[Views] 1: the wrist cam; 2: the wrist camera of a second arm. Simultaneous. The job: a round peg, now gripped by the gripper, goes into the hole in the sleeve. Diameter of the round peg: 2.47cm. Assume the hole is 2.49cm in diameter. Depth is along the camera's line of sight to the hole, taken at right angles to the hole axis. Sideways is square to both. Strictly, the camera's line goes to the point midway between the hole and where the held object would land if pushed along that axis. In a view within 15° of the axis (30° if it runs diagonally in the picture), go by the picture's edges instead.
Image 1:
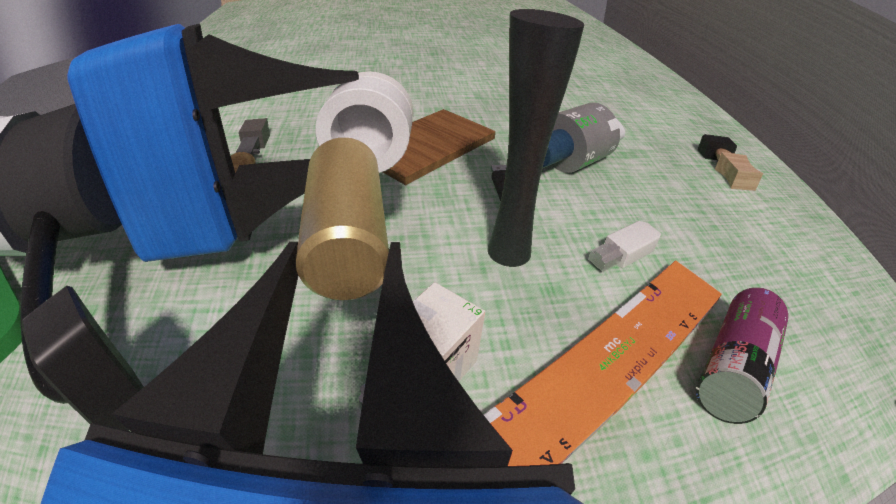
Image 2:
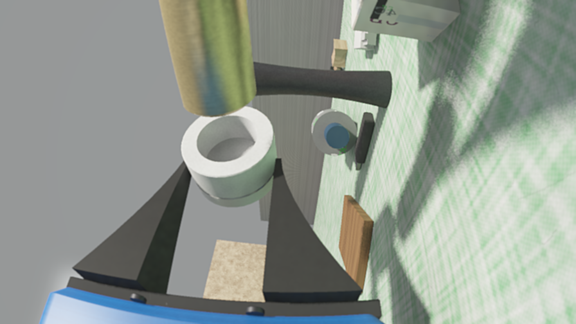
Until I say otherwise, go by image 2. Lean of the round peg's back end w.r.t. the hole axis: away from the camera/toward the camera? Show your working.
If it were straight, the round peg would be seen about 51° from end-on
It's seen about 62° from end-on
Its back end leans 62 - 51 = 11° away from the camera, so its leading end points toward the camera
=> Away
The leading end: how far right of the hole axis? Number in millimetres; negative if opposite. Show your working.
Leading end at (220,100), hole at (226,137)
Gap along the axis ≈ 21.8 mm
Pushed straight in, it lands at (232,143)
Its miss has a component of 4.1 px right
Scale that way ≈ 2.56 px/mm
Offset = 4.1 / 2.56 = 1.6 mm
=> 1.6
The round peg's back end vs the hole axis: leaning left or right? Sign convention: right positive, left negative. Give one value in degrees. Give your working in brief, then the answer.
Leading end at (220,100)
30 mm back along its center line: (205,13)
If it were straight, that would be at (199,19)
The difference has a component of 7.3 px right
At about 3.56 px/mm, that's 7.3 / 3.56 = 2.1 mm
Its back end leans asin(2.1 / 30) = 4° that way, so its leading end points left
=> 4
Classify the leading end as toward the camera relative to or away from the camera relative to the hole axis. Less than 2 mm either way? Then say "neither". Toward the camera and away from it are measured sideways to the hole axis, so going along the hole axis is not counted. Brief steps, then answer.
Image 2: leading end at (220,100), hole at (226,137)
Image 1: leading end at (343,166), hole at (361,133)
Let g be the gap along the axis, d the offset away from image 2's camera, and s the offset to the right in image 2
s ≈ 1.6 mm
In image 2 it looks 12.4 mm out along the axis: 0.7 g + 0.72 d - 0.01 s = 12.4
In image 1 it looks 13.2 mm out along the axis: 0.44 g - 0.66 d + 0.61 s = 13.2
Solving: g = 21.8 mm, d = -4.0 mm
=> Toward
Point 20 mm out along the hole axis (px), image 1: (352,156)
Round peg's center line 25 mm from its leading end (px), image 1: (342,203)
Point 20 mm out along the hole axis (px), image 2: (215,98)
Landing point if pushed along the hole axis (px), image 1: (354,140)
